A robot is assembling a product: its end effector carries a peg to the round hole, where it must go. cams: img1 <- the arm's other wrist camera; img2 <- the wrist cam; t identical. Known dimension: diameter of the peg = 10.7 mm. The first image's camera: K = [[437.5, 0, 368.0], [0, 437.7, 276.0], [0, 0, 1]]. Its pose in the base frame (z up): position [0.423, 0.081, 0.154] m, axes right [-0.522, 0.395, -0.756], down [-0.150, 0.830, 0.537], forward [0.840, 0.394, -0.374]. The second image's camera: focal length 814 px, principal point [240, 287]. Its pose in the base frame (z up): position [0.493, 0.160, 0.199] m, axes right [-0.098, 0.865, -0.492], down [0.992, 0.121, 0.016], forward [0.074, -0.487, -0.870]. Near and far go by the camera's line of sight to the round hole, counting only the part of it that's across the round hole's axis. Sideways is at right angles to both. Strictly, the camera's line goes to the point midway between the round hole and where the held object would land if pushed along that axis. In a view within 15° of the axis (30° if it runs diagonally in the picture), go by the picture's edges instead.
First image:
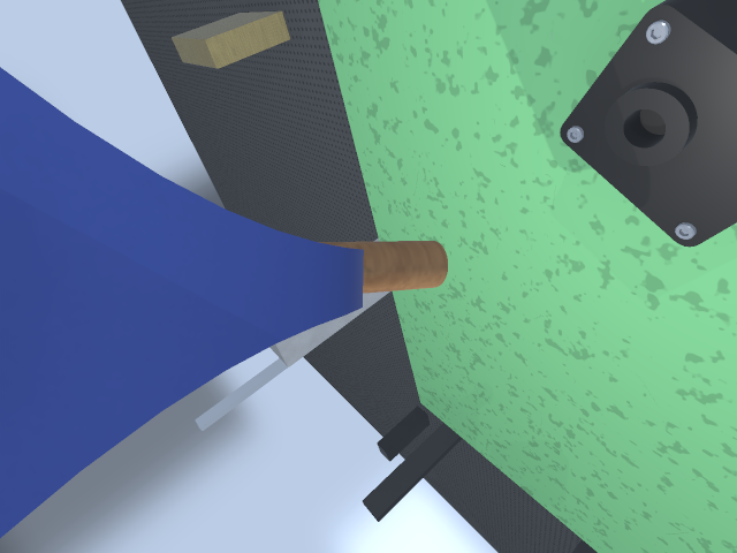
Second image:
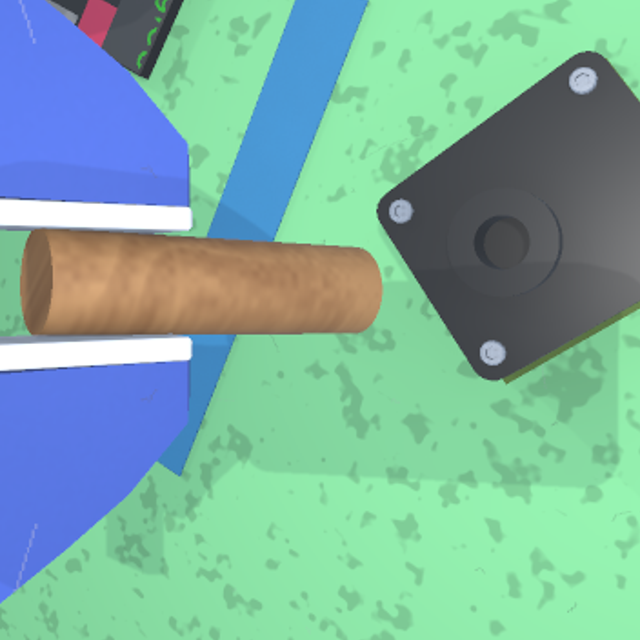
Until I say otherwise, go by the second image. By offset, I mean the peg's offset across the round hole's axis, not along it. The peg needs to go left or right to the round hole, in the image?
Right

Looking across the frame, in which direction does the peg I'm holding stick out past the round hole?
To the left.

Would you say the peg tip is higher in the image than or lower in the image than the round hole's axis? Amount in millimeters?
lower, 8.2 mm

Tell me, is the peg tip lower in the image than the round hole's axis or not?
yes

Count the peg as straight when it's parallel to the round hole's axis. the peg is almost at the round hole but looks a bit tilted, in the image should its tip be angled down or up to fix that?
its tip should be angled up.

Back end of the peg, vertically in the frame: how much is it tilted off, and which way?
2°, up

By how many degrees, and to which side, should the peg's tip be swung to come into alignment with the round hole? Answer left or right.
30 degrees, left

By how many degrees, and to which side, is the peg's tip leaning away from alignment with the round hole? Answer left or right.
30 degrees, right

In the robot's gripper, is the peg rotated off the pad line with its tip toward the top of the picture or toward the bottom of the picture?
down
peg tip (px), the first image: [432, 264]
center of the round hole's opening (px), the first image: [643, 129]
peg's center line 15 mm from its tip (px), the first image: [376, 266]
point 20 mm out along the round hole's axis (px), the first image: [603, 160]
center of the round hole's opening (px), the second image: [501, 242]
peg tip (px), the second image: [353, 290]
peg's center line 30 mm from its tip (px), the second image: [127, 283]
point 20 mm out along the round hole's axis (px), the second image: [477, 238]
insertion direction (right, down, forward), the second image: [0.49, -0.02, 0.87]
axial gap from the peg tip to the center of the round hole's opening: 74.6 mm
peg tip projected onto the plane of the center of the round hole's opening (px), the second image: [490, 283]
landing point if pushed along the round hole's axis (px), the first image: [612, 128]
